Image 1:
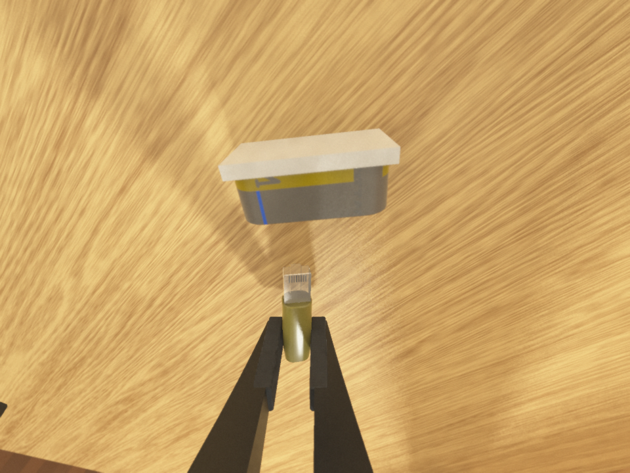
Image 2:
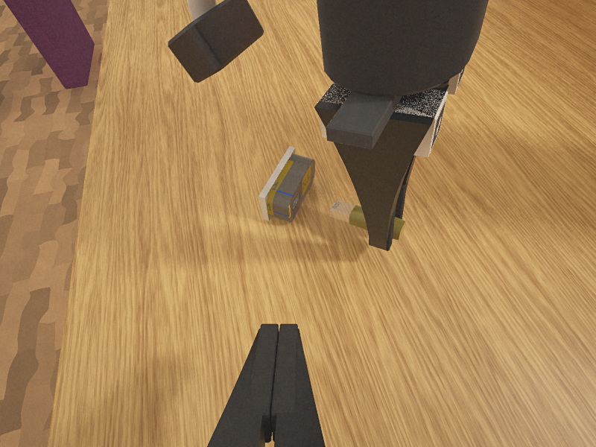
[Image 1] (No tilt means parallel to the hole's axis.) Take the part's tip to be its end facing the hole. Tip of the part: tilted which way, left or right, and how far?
9° to the right

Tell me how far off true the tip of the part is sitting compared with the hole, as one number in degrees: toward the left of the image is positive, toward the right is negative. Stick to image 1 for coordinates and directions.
-9°

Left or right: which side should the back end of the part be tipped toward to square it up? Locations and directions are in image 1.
Right

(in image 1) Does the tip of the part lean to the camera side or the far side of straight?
It leans to the far side, by 7°.

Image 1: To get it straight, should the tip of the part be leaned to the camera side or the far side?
Lean it 7° to the camera side.

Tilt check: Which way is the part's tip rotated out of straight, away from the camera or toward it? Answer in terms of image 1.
The tip is rotated 7° away from the camera.

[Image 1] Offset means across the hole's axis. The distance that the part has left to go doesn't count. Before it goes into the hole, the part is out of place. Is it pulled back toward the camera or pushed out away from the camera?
Pulled back

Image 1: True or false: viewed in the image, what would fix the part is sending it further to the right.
False
